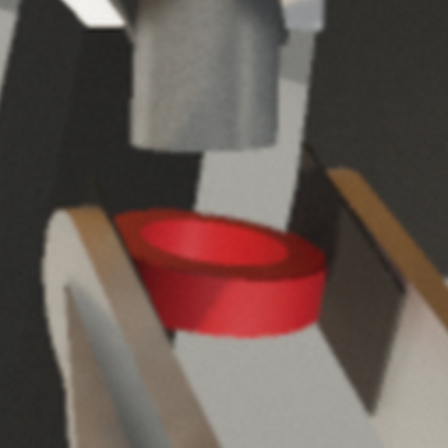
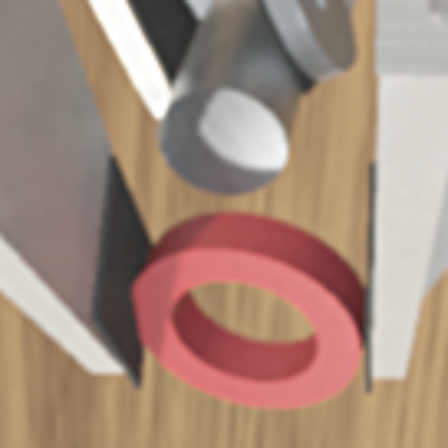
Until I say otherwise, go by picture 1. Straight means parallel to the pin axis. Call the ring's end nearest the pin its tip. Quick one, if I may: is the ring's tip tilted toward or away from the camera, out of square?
Toward

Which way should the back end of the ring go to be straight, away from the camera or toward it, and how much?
Toward the camera, 3.4 degrees.

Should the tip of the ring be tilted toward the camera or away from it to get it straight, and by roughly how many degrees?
Away from the camera, 3.4°

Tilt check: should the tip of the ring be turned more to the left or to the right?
left

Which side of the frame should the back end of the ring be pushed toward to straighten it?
Right

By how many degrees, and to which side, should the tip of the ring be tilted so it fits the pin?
8.0° to the left

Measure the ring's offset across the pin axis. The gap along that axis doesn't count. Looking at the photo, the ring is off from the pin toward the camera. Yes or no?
No

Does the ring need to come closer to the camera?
Yes.

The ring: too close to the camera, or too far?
Too far

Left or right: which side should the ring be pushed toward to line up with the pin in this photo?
left

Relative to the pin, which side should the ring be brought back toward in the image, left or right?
Left
